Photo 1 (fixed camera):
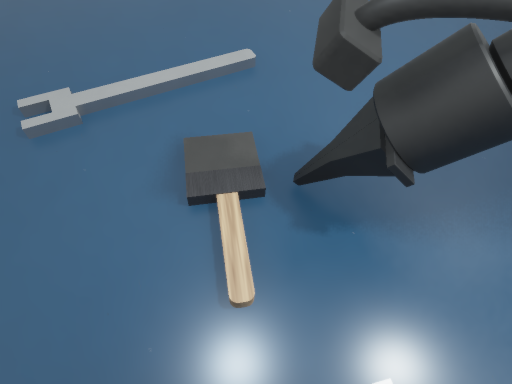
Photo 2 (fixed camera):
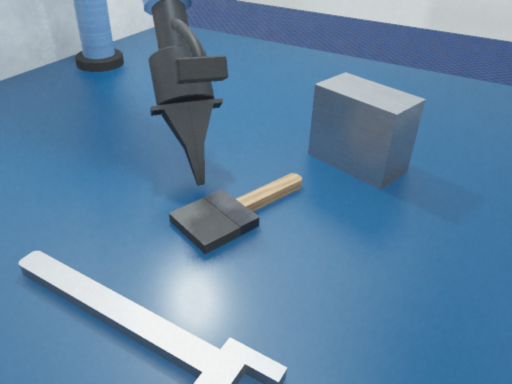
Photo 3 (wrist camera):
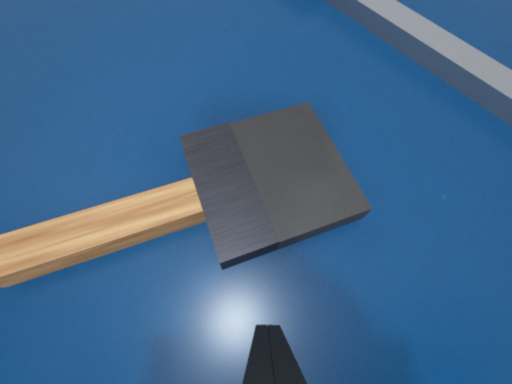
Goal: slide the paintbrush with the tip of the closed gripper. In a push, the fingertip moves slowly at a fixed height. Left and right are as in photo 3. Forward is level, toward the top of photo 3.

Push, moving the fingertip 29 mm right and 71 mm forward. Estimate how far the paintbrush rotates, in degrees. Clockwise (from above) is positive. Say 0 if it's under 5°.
-18
